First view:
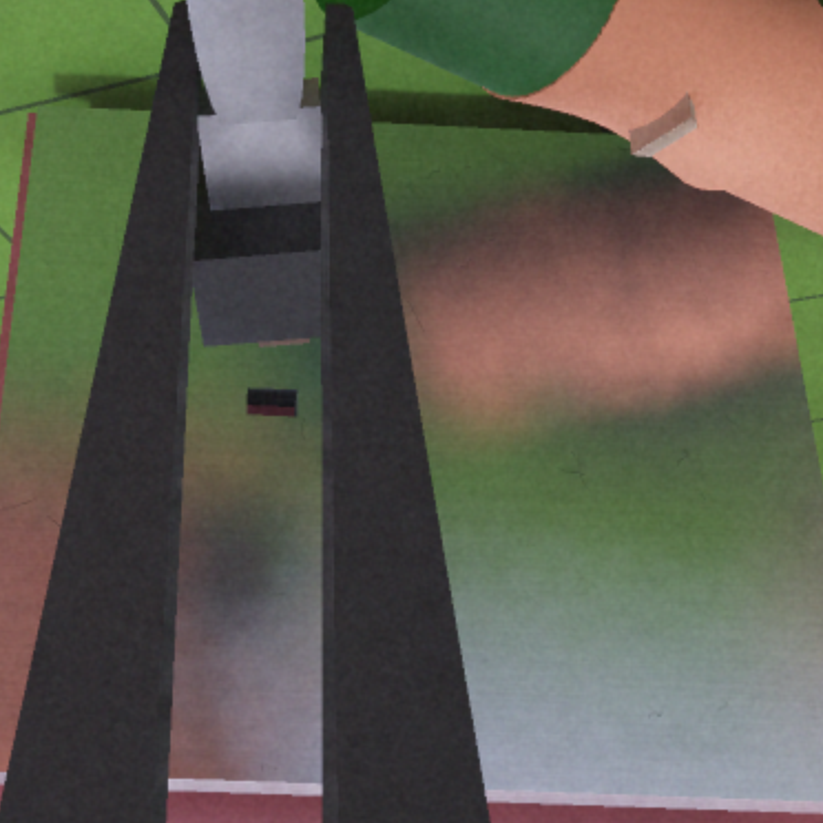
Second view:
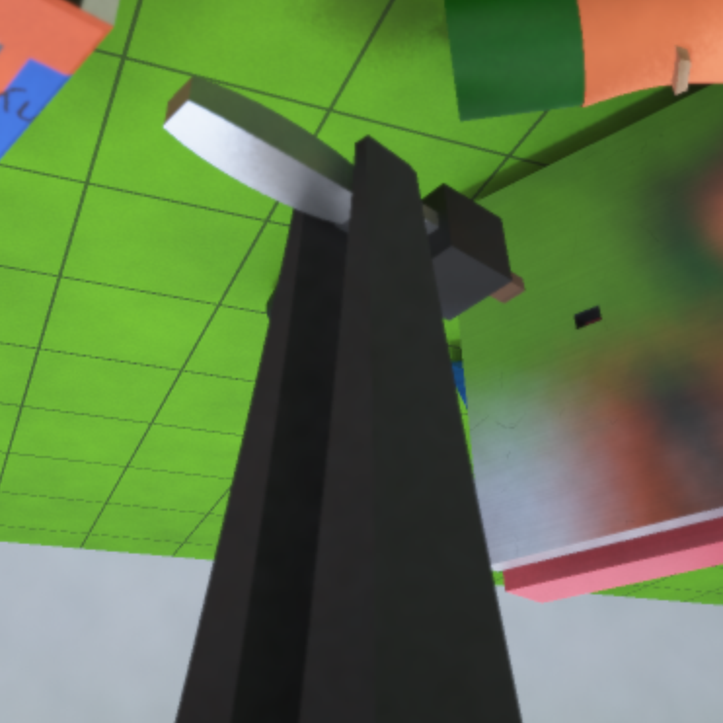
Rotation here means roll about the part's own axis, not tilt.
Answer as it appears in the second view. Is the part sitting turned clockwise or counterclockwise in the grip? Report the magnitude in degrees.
counterclockwise, 4 degrees

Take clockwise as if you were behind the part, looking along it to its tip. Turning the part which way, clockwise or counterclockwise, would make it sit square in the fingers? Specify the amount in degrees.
clockwise, 4 degrees

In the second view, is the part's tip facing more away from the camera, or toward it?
away
